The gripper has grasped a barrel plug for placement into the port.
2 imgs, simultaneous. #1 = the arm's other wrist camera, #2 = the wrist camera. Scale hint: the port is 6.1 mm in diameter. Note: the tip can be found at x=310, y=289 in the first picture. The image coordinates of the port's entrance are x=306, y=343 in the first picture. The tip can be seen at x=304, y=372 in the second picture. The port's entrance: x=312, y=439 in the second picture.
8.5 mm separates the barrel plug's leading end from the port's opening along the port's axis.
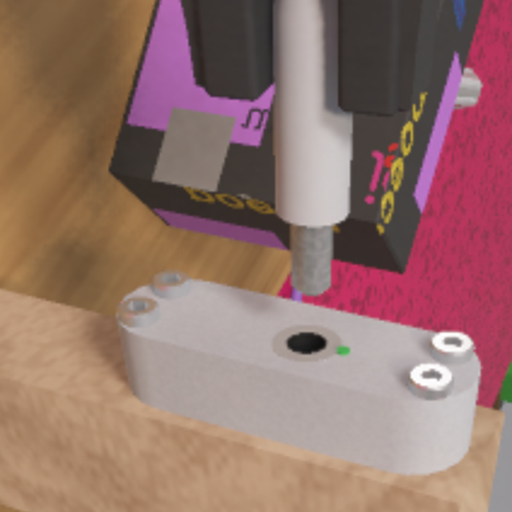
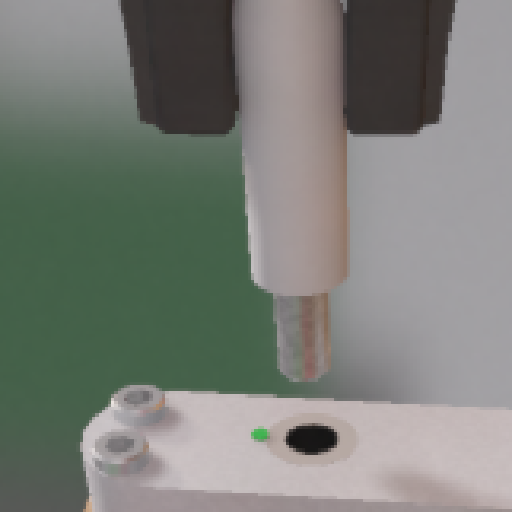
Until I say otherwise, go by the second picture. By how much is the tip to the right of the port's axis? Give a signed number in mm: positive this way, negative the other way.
-0.7
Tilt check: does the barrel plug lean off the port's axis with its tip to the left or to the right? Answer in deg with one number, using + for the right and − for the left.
2
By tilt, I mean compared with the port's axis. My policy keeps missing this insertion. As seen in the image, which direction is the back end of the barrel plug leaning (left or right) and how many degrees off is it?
Left, 2 degrees
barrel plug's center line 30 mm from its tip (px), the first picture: x=314, y=46
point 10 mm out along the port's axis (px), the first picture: x=305, y=279
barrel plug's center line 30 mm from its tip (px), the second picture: x=290, y=60
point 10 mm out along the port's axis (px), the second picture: x=311, y=357
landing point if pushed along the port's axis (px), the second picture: x=306, y=440
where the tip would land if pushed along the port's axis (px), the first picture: x=311, y=342
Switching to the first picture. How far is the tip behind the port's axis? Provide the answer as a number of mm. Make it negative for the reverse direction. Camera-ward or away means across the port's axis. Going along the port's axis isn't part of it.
0.1
